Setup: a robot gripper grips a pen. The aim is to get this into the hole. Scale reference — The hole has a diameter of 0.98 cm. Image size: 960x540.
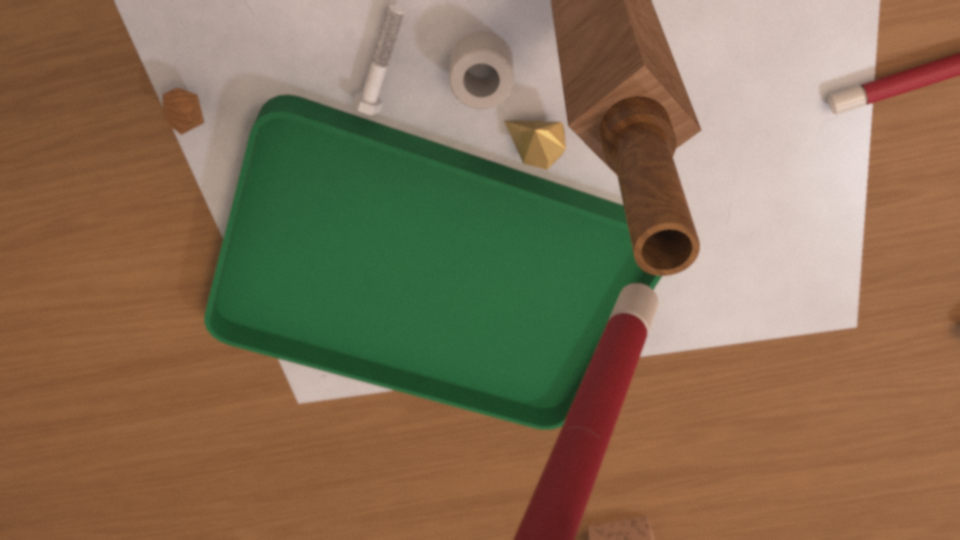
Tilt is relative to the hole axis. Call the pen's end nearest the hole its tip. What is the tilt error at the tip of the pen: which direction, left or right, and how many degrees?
Right, 16.8°
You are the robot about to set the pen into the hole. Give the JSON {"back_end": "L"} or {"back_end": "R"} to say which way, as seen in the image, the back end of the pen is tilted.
{"back_end": "L"}
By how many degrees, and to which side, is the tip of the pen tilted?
16.8° to the right
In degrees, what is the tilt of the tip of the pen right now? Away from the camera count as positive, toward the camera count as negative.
+11.9°
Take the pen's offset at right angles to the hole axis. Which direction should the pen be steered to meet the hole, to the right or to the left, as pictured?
It should be steered to the right.
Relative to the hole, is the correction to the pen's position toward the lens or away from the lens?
Toward the lens
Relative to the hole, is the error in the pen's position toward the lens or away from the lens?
Away from the lens
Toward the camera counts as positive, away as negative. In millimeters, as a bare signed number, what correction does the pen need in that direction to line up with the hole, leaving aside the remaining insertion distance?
9.4
